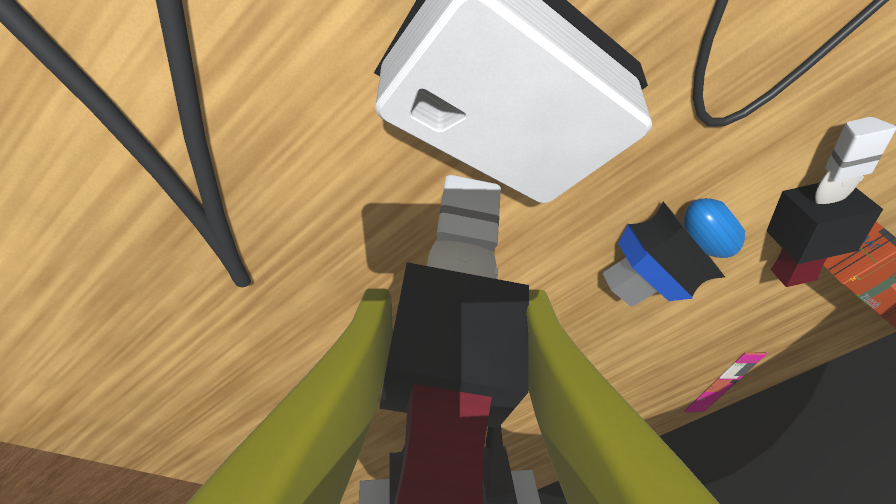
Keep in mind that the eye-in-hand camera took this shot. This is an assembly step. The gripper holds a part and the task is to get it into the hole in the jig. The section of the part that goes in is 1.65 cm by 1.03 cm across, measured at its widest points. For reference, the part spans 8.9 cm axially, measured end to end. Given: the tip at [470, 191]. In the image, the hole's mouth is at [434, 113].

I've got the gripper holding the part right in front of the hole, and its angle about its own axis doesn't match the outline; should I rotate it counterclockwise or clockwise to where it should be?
Rotate it 26° clockwise.
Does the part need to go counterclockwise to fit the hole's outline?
No
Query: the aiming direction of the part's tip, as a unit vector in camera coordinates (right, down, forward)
[0.11, -0.79, 0.60]
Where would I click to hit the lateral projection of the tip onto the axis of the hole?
[432, 166]
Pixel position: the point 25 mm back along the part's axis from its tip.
[463, 258]
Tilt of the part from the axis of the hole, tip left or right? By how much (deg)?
5 degrees right
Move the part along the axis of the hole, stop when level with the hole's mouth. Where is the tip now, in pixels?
[469, 139]
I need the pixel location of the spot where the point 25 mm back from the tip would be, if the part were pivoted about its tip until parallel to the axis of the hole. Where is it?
[471, 262]
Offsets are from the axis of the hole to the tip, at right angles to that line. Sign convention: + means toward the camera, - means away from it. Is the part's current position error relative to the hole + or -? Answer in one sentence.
The error is -.
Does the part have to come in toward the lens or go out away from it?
in
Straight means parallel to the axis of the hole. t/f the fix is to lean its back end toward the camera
false
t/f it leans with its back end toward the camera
true
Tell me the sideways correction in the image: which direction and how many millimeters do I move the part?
Left, 11.1 mm
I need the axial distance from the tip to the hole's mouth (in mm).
21.8
